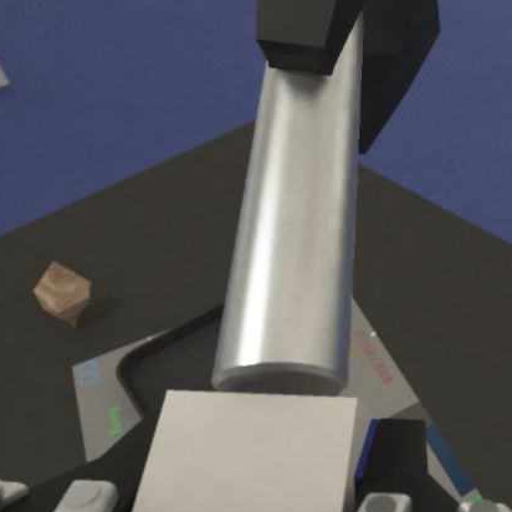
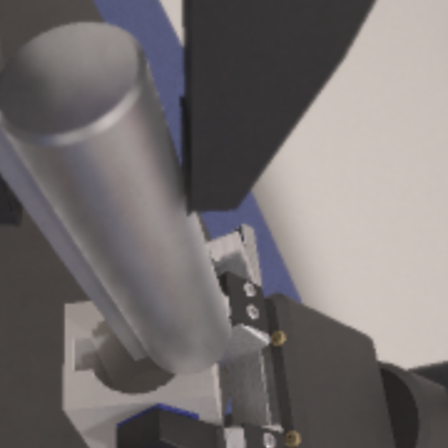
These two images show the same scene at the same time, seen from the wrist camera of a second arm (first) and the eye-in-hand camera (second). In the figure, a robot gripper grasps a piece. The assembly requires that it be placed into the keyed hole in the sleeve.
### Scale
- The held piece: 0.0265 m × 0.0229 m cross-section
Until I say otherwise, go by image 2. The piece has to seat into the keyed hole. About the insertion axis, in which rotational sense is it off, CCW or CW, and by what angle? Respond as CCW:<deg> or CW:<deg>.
CCW:10
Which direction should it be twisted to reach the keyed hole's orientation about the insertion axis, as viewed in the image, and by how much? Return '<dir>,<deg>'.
clockwise,10
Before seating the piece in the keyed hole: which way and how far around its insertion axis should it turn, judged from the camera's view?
clockwise 10°
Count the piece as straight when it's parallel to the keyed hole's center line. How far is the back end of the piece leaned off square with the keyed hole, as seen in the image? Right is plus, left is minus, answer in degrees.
-5°
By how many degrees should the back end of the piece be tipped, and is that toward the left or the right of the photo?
5°, toward the right.
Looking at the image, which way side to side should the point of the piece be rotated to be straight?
Left
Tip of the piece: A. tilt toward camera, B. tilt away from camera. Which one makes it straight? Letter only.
A
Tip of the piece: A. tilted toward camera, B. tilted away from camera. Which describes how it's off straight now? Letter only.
B
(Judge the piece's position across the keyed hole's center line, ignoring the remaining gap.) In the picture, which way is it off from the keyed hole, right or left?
right
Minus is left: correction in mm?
-14.1 mm
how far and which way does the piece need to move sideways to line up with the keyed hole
14.1 mm left
